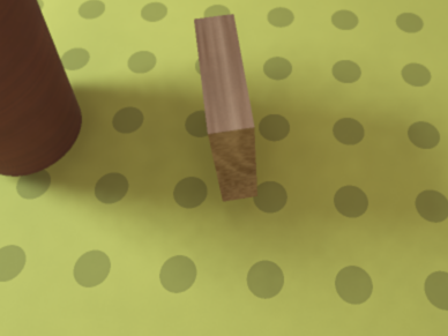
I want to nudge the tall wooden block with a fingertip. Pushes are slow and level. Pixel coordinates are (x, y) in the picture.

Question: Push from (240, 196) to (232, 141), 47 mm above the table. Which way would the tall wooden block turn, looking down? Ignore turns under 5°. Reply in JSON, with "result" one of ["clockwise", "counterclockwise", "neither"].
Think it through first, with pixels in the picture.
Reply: In the picture, it goes mostly up.
The center of mass is at (227, 114). Projected to the push's height, it's at (225, 95).
The push's line passes through the center of mass.
Pushing up, through the center of mass, slides it with almost no turn.
Answer: {"result": "neither"}
